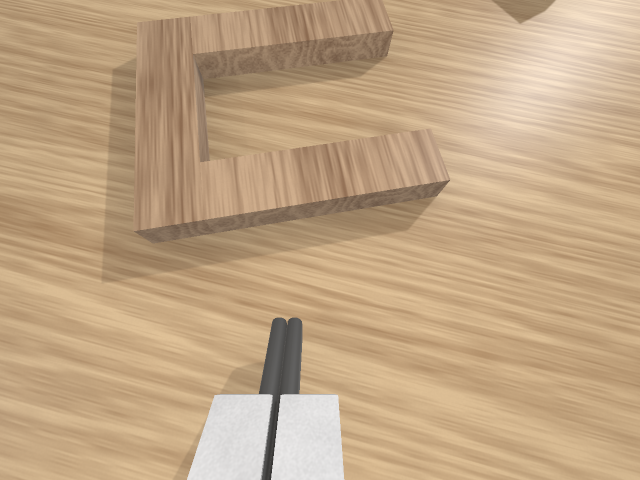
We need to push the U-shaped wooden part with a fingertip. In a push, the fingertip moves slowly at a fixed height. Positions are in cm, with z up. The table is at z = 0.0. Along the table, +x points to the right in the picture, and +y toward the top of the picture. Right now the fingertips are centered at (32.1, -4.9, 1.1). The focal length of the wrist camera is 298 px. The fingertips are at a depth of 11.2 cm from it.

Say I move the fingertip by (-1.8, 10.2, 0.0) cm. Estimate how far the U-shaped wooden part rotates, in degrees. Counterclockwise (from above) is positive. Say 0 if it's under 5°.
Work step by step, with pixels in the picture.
The push goes from (287, 329) to (257, 111).
In the picture, it goes mostly up.
The center of mass is at (259, 108). Projected to the push's height, it's at (258, 103).
The push's line passes through the center of mass.
Pushing up, through the center of mass, slides it with almost no turn.
Answer: 0
